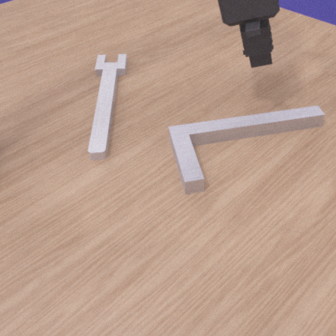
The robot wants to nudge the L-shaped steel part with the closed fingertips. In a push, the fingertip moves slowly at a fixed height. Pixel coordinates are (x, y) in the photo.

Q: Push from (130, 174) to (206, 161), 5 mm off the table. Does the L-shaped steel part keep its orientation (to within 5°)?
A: No.
